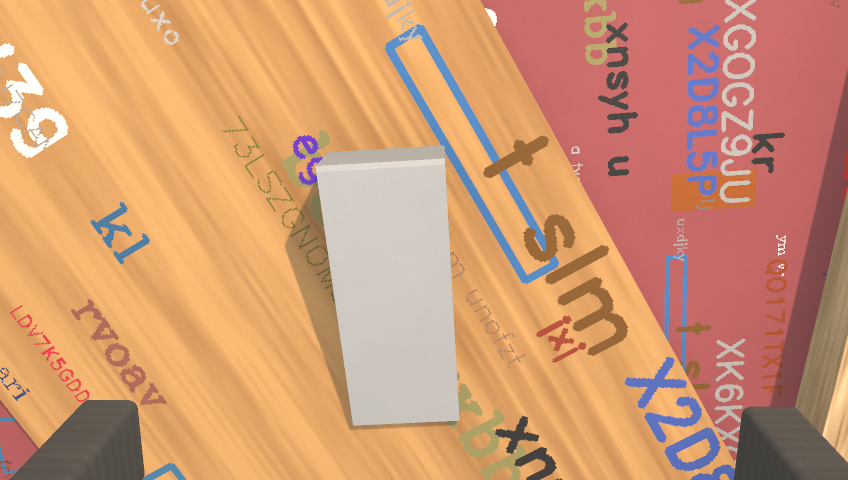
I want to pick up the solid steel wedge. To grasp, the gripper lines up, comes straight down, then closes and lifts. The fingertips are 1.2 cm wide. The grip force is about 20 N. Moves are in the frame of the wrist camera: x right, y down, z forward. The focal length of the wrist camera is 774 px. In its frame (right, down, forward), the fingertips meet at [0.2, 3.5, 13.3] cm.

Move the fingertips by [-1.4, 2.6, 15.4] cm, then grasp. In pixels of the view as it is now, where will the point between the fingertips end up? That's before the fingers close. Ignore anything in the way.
[393, 405]

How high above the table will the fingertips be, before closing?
1.3 cm

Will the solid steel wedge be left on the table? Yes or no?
Yes

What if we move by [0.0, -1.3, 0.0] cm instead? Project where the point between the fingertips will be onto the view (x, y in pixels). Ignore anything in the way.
[437, 367]

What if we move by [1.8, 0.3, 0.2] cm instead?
[540, 454]

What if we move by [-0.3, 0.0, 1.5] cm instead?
[421, 421]

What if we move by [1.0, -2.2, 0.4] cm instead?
[491, 313]
